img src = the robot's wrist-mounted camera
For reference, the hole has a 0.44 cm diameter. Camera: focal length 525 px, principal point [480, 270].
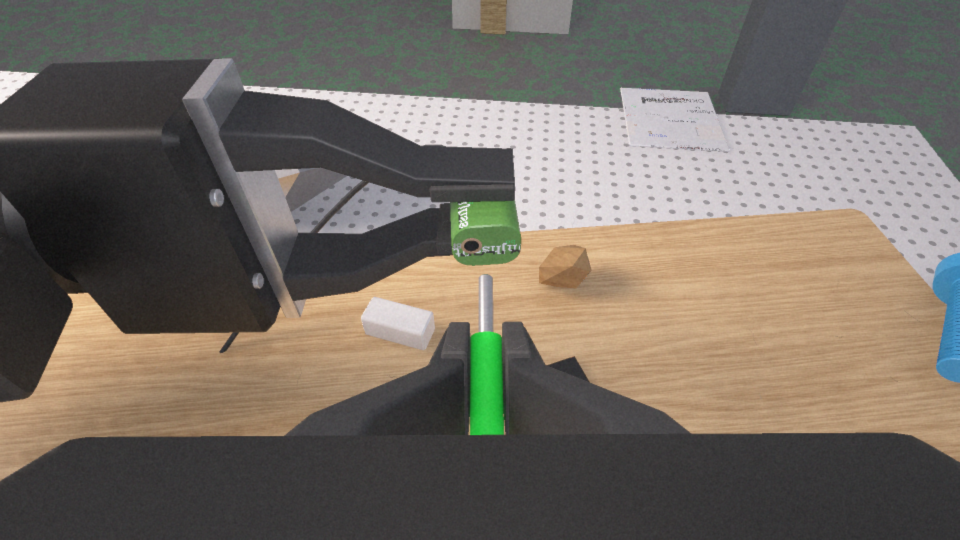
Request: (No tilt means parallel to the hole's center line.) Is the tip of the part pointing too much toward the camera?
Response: Yes
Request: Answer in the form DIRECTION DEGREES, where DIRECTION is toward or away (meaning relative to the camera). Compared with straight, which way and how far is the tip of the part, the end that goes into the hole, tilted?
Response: toward 14
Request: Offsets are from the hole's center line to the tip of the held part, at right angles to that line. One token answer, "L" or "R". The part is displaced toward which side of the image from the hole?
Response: R
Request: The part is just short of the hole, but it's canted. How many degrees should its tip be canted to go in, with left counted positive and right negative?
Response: +4°
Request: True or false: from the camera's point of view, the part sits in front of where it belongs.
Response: False
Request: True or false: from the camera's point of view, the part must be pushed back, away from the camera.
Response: False
